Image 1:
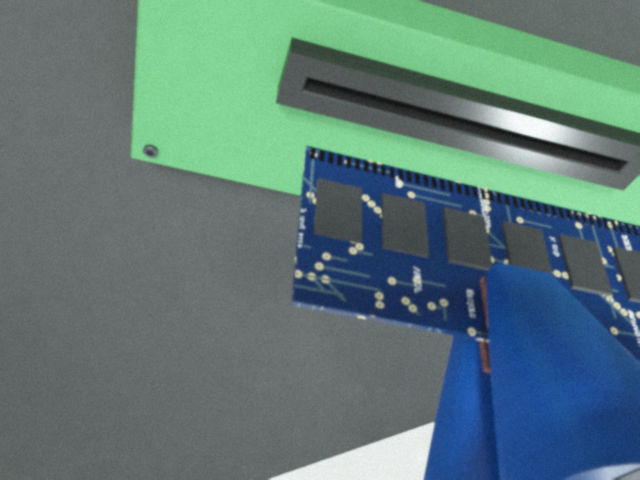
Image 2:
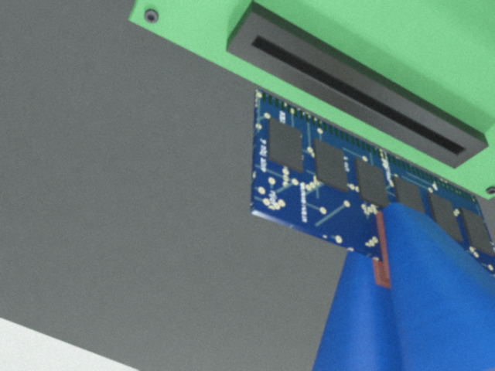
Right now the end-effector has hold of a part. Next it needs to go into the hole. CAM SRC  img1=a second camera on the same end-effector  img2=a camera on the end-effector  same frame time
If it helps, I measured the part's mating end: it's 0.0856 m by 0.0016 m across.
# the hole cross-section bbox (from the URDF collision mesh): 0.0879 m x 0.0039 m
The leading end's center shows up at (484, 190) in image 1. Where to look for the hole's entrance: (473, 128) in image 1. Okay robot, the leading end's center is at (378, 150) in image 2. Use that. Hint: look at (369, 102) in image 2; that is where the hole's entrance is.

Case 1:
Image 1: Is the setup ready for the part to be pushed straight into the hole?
Yes. It's lined up and straight, so slide it straight in.
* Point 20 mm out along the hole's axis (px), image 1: (484, 186)
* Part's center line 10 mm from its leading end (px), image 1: (490, 223)
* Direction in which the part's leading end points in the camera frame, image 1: [0.04, -0.79, 0.61]
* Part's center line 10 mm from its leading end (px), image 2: (383, 175)
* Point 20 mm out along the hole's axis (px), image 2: (377, 147)
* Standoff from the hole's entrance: 21 mm
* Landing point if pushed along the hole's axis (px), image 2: (369, 102)
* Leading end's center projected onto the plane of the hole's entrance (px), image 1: (474, 128)
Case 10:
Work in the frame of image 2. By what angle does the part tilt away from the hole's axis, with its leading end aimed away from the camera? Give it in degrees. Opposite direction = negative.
0
